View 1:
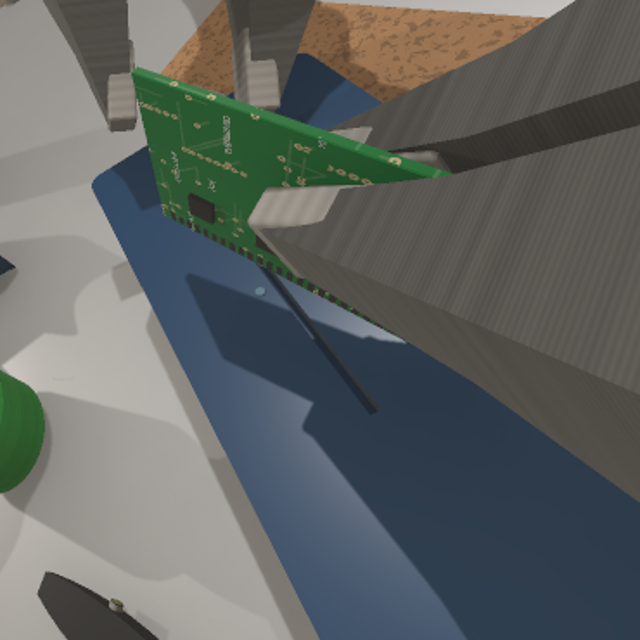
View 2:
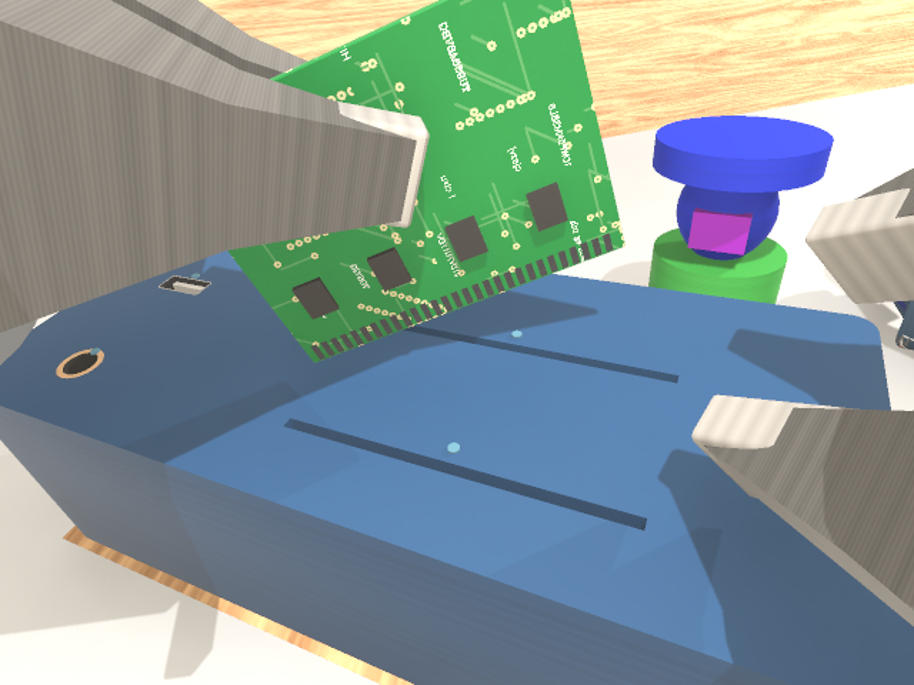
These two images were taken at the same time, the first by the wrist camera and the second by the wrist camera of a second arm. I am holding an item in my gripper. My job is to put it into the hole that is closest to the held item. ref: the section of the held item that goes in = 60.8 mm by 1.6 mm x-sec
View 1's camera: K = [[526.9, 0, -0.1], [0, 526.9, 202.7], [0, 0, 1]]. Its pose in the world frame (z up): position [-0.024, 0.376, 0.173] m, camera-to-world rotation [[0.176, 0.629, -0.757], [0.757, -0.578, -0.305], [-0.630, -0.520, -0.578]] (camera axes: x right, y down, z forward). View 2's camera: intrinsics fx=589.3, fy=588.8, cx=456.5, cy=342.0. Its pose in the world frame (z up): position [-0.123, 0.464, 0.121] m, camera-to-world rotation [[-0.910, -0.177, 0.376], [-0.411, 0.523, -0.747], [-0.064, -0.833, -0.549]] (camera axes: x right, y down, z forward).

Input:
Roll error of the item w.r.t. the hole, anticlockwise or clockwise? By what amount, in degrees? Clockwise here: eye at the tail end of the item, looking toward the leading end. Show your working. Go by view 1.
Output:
Across its leading end, its midline runs from (169, 215) to (480, 376)
Matched to the hole, that would run from (220, 175) to (410, 432)
So it's rolled about 30° anticlockwise
=> 30° anticlockwise
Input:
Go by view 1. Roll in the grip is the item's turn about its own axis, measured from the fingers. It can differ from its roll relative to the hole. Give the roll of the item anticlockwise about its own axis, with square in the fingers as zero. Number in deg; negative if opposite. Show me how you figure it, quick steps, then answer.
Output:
Across its leading end, its midline runs from (169, 215) to (480, 376)
Square in the fingers, that would run from (163, 224) to (488, 361)
So it's rolled about 6° clockwise
=> -6
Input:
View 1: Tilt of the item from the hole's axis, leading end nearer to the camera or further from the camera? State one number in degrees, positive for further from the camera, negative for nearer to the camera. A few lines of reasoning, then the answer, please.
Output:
Leading end at (299, 282)
30 mm back along its center line: (316, 204)
If it were straight, that would be at (261, 192)
The difference has a component of 26.1 px nearer to the camera
At about 5.14 px/mm, that's 26.1 / 5.14 = 5.1 mm
Its tail end leans asin(5.1 / 30) = 10° that way, so its leading end points further from the camera
=> 10
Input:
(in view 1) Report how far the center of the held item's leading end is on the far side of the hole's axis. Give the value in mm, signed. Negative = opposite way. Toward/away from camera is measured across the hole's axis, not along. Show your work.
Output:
View 1: leading end at (299, 282), hole at (276, 283)
View 2: leading end at (462, 305), hole at (510, 347)
Let g be the gap along the axis, d the offset away from view 1's camera, and s the offset to the right in view 1
s ≈ 4.1 mm
In view 1 it looks -1.0 mm out along the axis: 0.51 g + 0.86 d - 0.03 s = -1.0
In view 2 it looks 8.2 mm out along the axis: 0.77 g - 0.36 d - 0.52 s = 8.2
Solving: g = 10.1 mm, d = -7.0 mm
=> -7.0
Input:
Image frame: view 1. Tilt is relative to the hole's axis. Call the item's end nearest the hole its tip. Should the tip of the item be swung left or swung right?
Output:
It should be swung right.
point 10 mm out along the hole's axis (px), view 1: (265, 260)
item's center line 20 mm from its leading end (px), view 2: (419, 215)
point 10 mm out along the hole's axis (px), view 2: (507, 304)
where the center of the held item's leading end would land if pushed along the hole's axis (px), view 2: (468, 347)
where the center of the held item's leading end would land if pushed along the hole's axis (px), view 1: (309, 305)
